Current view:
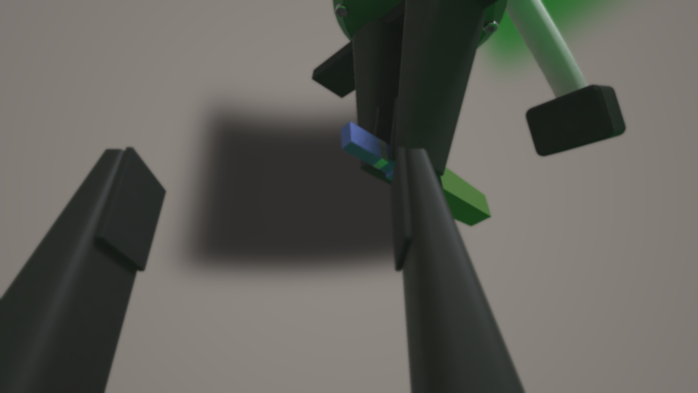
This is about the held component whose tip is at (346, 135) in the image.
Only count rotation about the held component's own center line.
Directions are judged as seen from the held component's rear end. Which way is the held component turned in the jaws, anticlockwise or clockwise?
Clockwise
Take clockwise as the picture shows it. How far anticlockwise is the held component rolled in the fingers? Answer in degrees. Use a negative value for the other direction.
16
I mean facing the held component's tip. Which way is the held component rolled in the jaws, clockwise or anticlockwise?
Anticlockwise
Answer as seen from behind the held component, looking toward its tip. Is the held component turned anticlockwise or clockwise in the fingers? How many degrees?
Clockwise, 16 degrees
